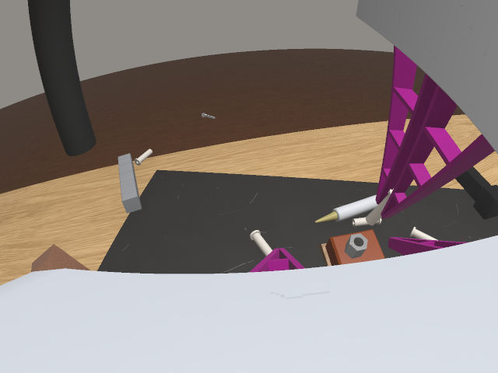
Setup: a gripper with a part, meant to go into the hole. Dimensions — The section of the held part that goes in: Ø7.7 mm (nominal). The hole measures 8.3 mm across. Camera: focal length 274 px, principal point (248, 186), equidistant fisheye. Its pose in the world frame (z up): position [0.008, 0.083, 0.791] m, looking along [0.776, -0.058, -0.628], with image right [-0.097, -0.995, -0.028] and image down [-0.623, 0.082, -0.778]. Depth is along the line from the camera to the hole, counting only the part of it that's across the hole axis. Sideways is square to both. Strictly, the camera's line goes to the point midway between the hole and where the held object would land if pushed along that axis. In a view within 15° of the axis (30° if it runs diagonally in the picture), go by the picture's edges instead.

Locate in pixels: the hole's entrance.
(358, 241)
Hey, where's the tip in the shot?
(370, 220)
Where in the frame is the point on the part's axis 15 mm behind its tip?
(383, 208)
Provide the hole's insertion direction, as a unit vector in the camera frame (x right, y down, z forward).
[0.00, 0.65, 0.76]
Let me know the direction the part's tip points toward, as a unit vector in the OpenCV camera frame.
[-0.29, 0.63, 0.72]
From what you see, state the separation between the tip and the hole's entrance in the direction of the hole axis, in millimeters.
28.1 mm
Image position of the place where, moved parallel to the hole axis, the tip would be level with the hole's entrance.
(357, 241)
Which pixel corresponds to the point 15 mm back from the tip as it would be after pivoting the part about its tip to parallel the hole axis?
(377, 207)
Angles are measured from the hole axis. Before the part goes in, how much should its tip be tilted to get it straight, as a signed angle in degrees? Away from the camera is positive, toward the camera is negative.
+11.7°
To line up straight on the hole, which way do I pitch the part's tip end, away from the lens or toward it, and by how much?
Away from the lens, 11.7°
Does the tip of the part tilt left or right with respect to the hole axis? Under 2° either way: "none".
Left
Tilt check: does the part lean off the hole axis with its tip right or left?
Left
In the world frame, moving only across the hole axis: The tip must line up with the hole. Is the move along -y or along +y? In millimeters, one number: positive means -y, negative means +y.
1.0
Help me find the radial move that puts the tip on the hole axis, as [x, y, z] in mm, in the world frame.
[-0.7, -1.0, -0.1]
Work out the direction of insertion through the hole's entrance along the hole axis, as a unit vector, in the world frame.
[0.18, 0.01, -0.98]
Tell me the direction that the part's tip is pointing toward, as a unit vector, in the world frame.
[0.19, 0.30, -0.94]
